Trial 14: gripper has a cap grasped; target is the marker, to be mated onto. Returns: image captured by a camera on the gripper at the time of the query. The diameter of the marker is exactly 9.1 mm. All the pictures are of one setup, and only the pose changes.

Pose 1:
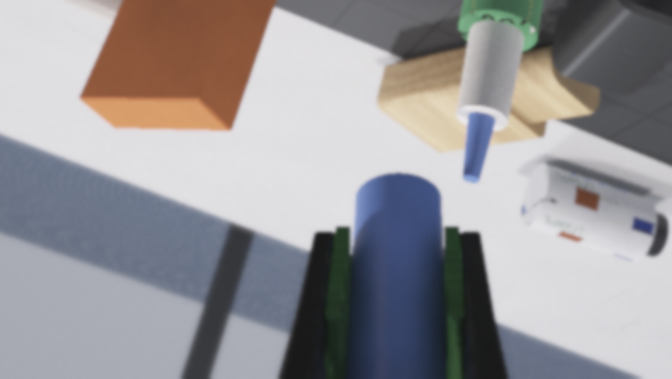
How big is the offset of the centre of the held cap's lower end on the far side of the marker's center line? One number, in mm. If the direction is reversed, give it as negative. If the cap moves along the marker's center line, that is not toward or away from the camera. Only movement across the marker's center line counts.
-0.8
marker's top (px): [470, 179]
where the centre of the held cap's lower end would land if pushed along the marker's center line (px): [406, 163]
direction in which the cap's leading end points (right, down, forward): [0.00, -0.63, 0.77]

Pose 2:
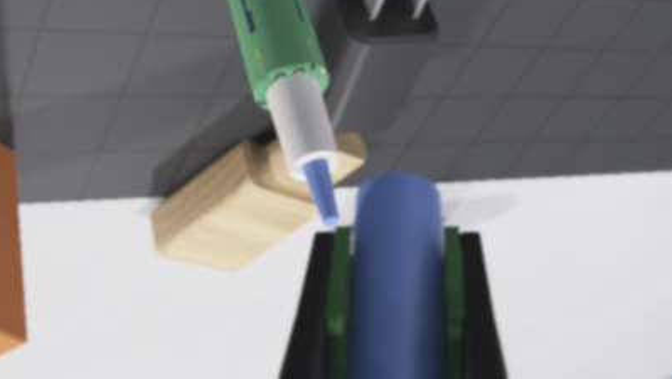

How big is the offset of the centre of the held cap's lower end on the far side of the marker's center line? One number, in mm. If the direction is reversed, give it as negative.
-8.7
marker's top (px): [331, 221]
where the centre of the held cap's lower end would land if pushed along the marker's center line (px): [389, 172]
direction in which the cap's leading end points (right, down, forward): [0.00, -0.63, 0.77]

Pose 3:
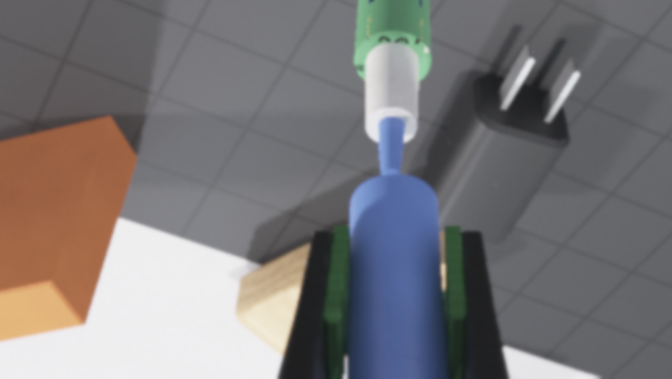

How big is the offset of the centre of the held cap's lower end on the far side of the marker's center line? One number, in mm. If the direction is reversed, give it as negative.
1.7
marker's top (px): [390, 174]
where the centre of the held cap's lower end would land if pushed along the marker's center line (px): [394, 182]
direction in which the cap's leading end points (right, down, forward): [-0.03, -0.54, 0.84]

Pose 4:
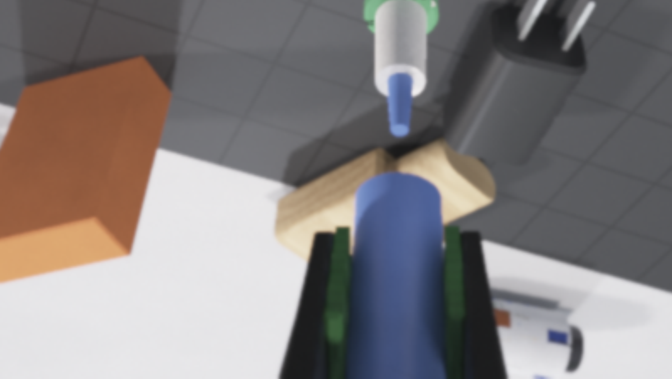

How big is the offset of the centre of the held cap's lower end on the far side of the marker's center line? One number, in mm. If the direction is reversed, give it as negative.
0.0
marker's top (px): [399, 130]
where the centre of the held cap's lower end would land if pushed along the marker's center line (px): [399, 130]
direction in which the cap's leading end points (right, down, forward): [0.00, -0.63, 0.77]

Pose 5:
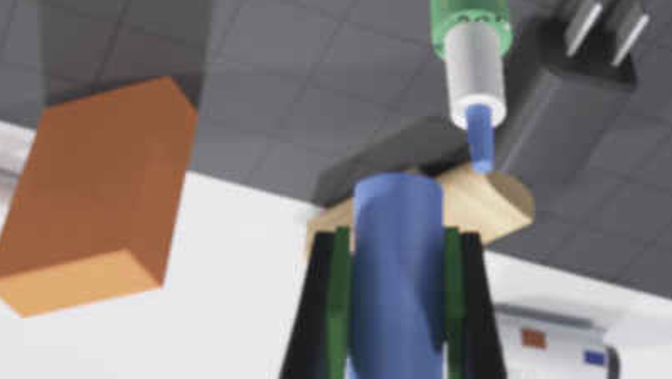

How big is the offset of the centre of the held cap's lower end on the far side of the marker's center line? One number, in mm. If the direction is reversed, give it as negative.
2.1
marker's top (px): [482, 166]
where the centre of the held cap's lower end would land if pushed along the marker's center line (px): [399, 179]
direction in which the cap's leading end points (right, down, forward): [0.01, -0.81, 0.58]

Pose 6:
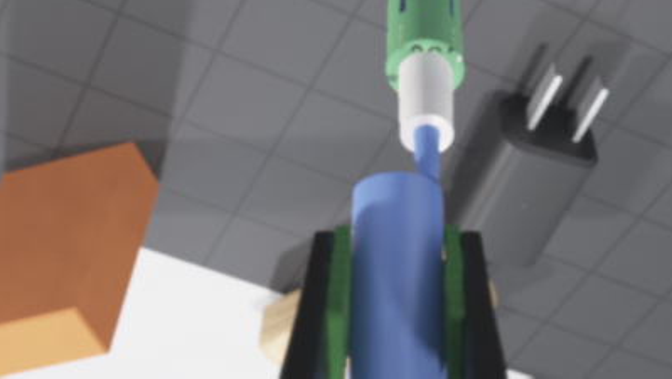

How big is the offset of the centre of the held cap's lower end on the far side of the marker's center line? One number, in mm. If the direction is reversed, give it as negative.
-0.2
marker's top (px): [427, 182]
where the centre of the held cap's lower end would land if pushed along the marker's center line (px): [397, 181]
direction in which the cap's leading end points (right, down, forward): [-0.01, -0.76, 0.65]

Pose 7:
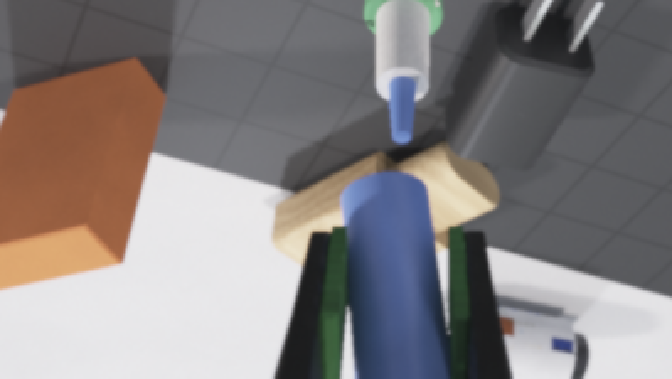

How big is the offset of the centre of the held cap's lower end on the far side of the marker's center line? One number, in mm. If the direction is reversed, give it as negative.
4.6
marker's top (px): [401, 137]
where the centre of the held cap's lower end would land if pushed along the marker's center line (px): [385, 156]
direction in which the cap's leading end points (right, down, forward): [-0.12, -0.72, 0.68]

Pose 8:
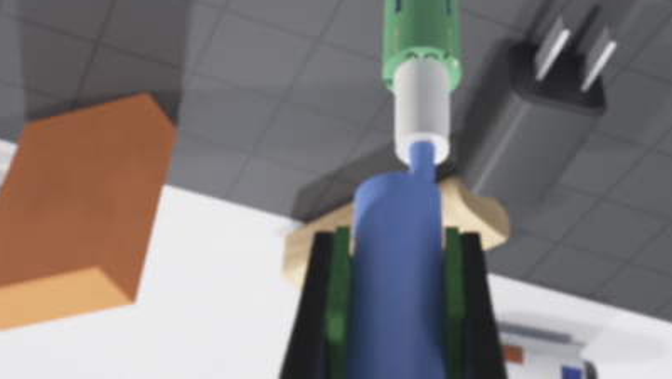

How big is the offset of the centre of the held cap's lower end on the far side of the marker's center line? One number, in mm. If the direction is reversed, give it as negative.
-1.8
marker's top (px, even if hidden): [422, 204]
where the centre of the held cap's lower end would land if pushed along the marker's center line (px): [398, 197]
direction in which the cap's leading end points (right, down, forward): [0.00, -0.63, 0.77]
